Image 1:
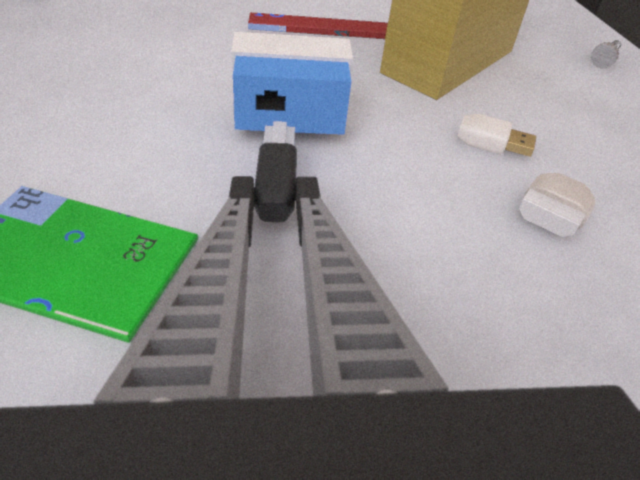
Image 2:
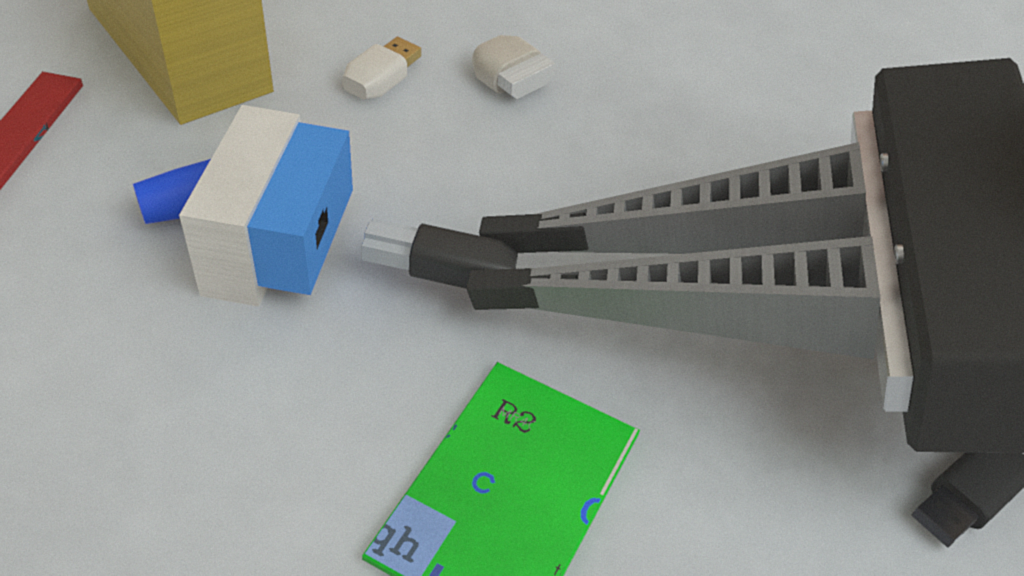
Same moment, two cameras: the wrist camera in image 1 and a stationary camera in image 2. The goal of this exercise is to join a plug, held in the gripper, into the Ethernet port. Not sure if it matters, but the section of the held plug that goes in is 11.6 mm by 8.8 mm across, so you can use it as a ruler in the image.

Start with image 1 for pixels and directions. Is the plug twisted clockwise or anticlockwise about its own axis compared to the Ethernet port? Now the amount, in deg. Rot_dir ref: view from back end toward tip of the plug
1.5° anticlockwise
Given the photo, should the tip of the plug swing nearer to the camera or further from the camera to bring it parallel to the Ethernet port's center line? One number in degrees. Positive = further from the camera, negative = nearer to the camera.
1.5
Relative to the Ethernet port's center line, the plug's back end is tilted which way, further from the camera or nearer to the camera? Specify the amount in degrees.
1.5° further
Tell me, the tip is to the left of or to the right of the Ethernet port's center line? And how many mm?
4.2 mm right
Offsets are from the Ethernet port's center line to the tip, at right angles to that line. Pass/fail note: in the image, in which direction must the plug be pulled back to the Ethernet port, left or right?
Left
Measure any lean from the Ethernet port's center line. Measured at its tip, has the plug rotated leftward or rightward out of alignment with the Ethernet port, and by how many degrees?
Rightward, 2.0°
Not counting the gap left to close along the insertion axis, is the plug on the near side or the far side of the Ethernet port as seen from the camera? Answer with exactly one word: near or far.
far
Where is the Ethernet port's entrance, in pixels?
(270, 102)
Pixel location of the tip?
(280, 132)
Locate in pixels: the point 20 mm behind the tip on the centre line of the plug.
(277, 164)
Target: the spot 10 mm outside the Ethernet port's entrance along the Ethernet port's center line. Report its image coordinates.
(270, 116)
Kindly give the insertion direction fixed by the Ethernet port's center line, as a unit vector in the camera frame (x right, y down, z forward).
[-0.05, -0.70, 0.71]
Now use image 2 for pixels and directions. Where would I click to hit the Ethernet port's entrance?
(322, 228)
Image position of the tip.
(366, 238)
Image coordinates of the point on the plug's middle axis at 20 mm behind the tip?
(430, 252)
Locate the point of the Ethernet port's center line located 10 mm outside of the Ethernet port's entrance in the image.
(354, 233)
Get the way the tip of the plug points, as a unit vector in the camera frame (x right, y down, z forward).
[-0.98, -0.21, 0.05]
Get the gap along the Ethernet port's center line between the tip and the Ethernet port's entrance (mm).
12.4
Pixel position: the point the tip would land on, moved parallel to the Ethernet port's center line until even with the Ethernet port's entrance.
(327, 232)
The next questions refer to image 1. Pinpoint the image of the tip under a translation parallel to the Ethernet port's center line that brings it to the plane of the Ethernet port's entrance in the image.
(280, 115)
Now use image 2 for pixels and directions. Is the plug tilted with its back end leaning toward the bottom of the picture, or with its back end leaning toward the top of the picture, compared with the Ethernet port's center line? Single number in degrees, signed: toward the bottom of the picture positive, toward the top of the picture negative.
2.5
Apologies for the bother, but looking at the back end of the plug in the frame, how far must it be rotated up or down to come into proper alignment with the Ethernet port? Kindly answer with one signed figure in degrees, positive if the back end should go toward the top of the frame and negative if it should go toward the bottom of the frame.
+2.5°
